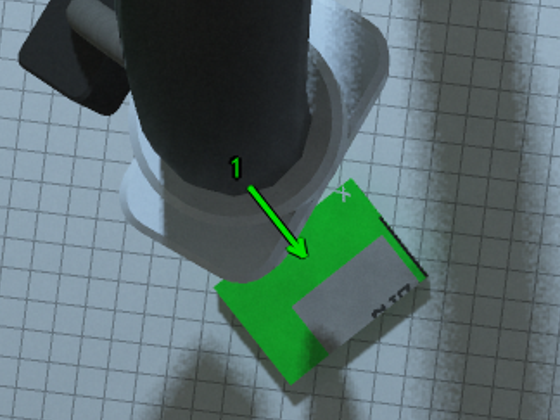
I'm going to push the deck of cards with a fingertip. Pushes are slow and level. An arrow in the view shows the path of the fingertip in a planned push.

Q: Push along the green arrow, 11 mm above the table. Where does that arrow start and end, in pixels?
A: From (250, 188) to (303, 255)

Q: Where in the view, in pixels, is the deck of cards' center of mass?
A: (321, 280)

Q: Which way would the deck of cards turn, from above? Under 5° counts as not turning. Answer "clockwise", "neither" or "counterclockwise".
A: neither
